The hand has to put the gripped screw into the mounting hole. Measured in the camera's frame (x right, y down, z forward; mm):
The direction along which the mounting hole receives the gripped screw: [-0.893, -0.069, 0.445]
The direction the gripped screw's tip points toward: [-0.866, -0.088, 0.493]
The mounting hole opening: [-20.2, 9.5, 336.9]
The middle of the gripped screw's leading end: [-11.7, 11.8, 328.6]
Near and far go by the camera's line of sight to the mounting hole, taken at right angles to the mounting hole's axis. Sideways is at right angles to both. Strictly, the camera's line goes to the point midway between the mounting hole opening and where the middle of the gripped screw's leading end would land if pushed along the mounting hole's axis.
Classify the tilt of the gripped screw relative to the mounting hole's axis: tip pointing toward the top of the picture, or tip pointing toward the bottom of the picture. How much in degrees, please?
Up, 1 degree

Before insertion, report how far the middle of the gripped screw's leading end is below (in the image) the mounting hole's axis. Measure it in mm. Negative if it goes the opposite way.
2

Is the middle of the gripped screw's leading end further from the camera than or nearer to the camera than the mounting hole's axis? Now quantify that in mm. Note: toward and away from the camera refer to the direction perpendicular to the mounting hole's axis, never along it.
Nearer, 3 mm

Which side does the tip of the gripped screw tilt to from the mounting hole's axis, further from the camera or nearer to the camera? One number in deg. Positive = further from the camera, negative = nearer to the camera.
3
